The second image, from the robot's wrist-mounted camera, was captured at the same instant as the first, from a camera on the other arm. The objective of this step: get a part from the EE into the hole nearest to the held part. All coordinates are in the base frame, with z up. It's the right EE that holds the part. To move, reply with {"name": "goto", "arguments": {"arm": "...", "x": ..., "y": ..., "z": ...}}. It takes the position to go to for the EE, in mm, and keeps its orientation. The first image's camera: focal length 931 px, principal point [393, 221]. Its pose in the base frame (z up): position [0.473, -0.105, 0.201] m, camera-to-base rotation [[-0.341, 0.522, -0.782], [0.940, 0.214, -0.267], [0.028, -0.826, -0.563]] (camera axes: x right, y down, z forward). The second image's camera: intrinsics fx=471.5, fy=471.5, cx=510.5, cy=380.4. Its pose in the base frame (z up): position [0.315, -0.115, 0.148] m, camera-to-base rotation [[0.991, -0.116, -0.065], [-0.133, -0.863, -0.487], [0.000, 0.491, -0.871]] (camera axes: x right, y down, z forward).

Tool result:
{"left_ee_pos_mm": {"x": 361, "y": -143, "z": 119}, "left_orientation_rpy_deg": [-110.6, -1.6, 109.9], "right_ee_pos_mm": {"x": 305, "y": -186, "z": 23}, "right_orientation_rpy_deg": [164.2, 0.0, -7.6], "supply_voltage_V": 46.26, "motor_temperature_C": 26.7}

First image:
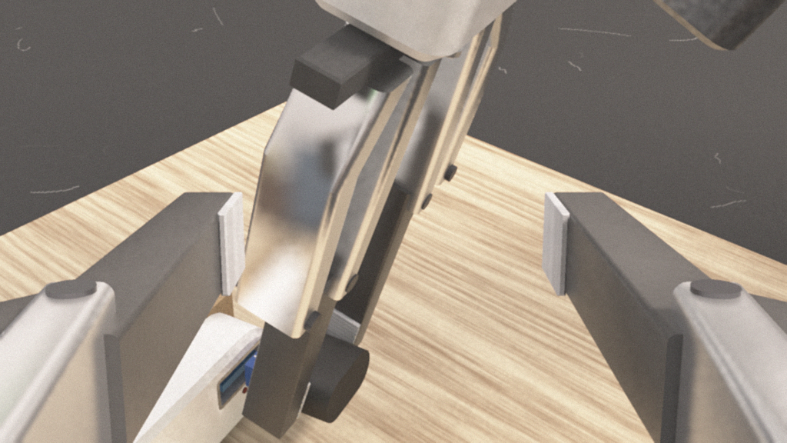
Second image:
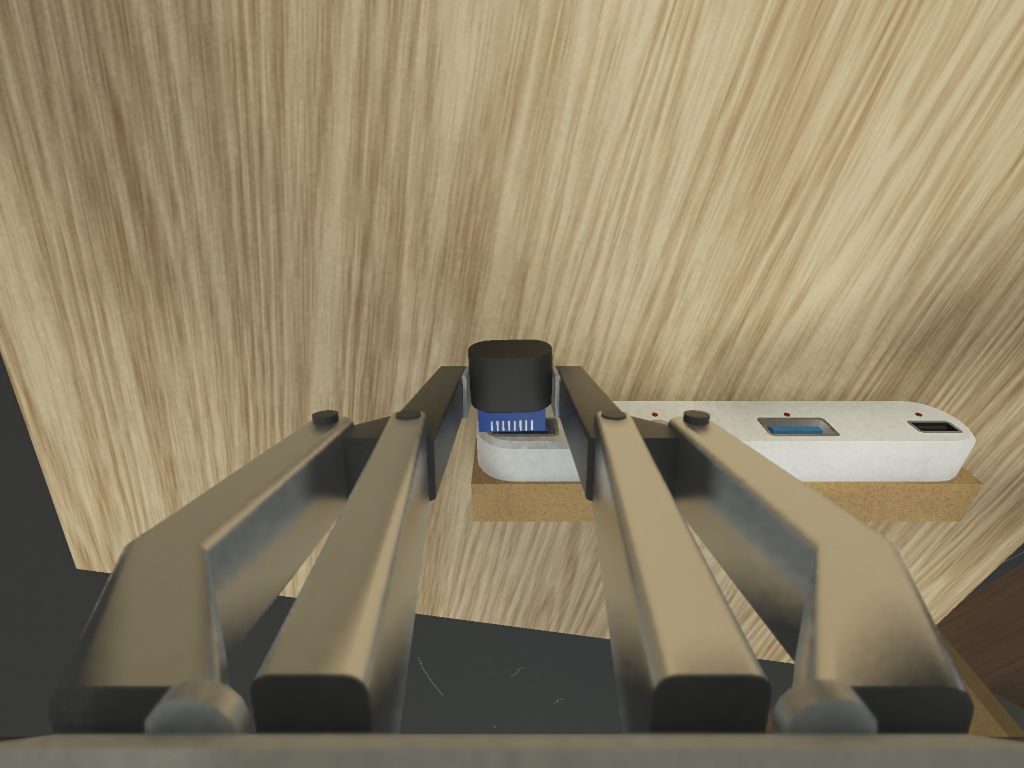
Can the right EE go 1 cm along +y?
{"name": "goto", "arguments": {"arm": "right", "x": 305, "y": -176, "z": 23}}
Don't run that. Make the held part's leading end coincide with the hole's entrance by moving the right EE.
{"name": "goto", "arguments": {"arm": "right", "x": 308, "y": -192, "z": 16}}
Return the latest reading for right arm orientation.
[164.2, 0.0, -7.6]
